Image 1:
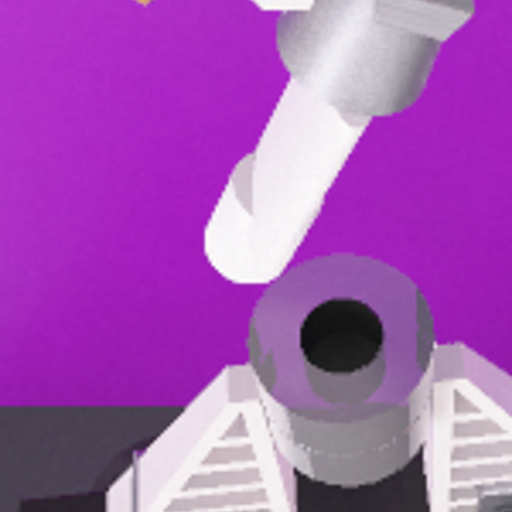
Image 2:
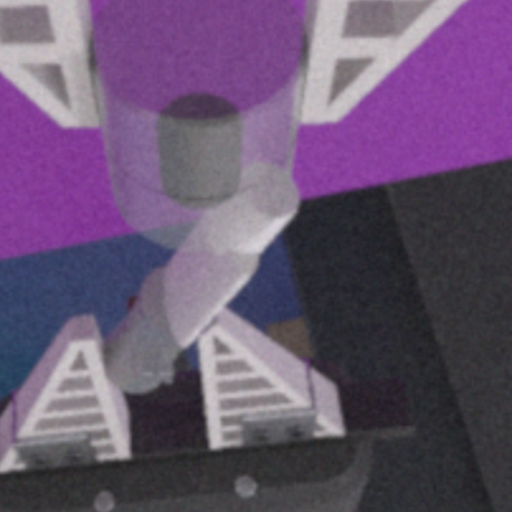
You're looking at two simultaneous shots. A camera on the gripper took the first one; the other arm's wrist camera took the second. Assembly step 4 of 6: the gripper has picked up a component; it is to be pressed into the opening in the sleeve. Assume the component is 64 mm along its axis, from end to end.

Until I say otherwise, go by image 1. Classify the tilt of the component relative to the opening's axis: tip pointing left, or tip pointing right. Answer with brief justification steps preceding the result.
Tip at (245, 247)
30 mm back along its center line: (329, 94)
If it were straight, that would be at (205, 90)
The difference has a component of 120.9 px right
At about 10.59 px/mm, that's 120.9 / 10.59 = 11.4 mm
Its back end leans asin(11.4 / 30) = 22° that way, so its tip points left
=> Left
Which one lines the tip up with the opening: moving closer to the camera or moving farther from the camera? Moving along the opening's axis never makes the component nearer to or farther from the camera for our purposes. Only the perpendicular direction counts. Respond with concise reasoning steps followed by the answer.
Image 1: tip at (245, 247), opening at (341, 335)
Image 2: tip at (269, 189), opening at (200, 176)
Let g be the gap along the axis, d the offset away from image 1's camera, and s the offset to the right in image 1
s ≈ -9.2 mm
In image 1 it looks 11.5 mm out along the axis: 0.43 g + 0.9 d + 0.07 s = 11.5
In image 2 it looks 2.0 mm out along the axis: 0.6 g - 0.8 d - 0.09 s = 2.0
Solving: g = 12.2 mm, d = 7.7 mm
=> Closer
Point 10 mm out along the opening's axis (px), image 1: (336, 298)
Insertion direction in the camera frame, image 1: [-0.02, 0.50, 0.87]
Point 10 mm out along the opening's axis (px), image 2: (201, 219)
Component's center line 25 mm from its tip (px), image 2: (204, 270)
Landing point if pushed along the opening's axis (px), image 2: (275, 134)
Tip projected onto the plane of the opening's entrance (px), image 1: (258, 296)
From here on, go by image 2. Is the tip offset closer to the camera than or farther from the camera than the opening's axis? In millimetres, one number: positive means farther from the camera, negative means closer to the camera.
7.3
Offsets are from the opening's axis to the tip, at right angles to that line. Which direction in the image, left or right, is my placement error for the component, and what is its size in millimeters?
Right, 9.5 mm
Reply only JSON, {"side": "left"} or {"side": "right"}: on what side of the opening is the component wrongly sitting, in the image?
{"side": "right"}
